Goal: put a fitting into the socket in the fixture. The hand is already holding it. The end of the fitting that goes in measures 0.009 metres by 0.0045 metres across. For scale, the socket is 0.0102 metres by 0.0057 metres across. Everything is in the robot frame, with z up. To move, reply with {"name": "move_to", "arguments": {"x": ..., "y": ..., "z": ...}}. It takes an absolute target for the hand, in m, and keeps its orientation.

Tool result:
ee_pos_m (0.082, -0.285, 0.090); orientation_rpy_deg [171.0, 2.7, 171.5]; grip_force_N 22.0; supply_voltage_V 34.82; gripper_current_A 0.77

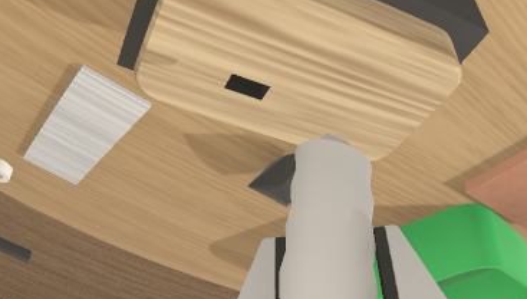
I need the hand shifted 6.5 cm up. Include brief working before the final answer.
Now at (0.082, -0.285, 0.090)
Move by (0.000, 0.000, 0.065)
x: 0.082 + 0.000 = 0.082
y: -0.285 + 0.000 = -0.285
z: 0.090 + 0.065 = 0.155
So: {"name": "move_to", "arguments": {"x": 0.082, "y": -0.285, "z": 0.155}}

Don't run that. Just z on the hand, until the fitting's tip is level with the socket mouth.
{"name": "move_to", "arguments": {"x": 0.082, "y": -0.285, "z": 0.072}}

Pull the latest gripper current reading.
0.77 A
